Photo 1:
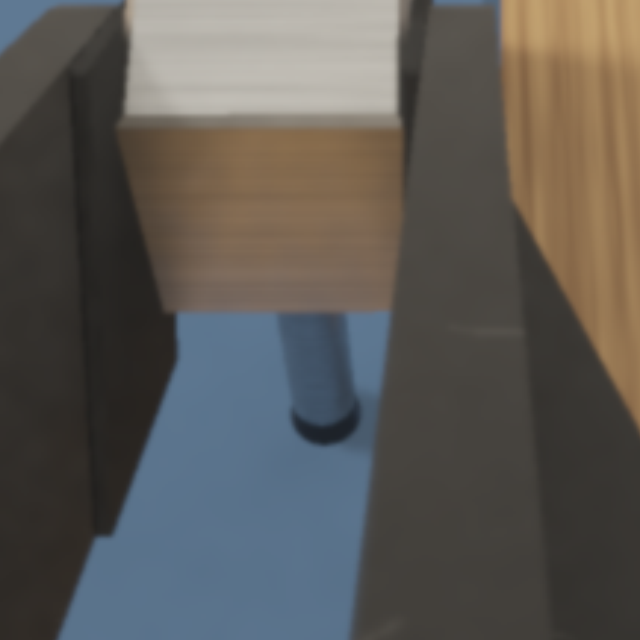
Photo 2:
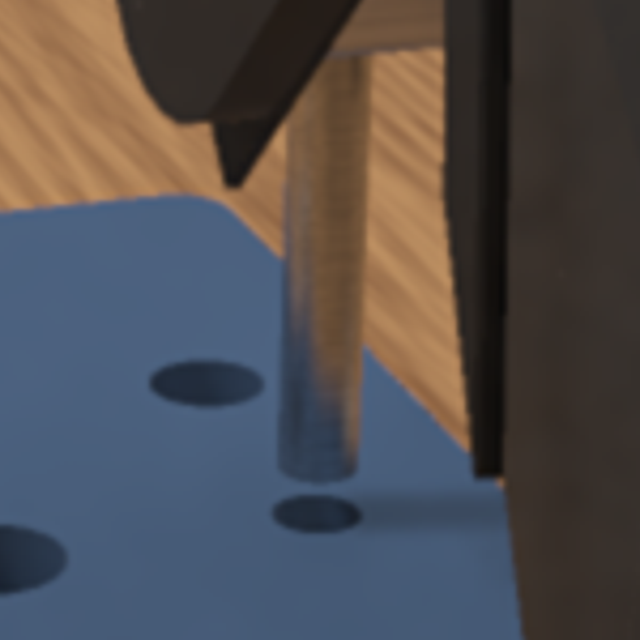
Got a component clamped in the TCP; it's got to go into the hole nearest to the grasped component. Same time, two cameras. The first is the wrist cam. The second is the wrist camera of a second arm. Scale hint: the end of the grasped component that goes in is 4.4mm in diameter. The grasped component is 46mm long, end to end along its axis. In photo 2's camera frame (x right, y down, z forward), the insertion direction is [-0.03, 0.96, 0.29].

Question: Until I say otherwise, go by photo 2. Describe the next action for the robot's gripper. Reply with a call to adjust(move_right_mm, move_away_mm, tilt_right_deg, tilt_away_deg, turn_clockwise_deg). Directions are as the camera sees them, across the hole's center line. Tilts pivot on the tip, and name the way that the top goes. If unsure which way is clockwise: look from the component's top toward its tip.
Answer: adjust(0.0, 0.0, 0, 0, 0)
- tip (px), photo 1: [323, 395]
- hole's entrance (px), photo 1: [326, 413]
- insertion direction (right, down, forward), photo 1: [0.00, 0.50, 0.87]
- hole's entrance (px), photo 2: [316, 514]
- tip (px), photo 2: [317, 465]
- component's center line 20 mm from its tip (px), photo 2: [328, 114]
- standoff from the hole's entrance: 0.003 m
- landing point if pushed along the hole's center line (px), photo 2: [316, 514]
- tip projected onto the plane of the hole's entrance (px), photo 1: [325, 413]

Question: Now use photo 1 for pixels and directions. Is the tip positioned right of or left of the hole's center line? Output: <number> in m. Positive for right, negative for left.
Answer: 0.000
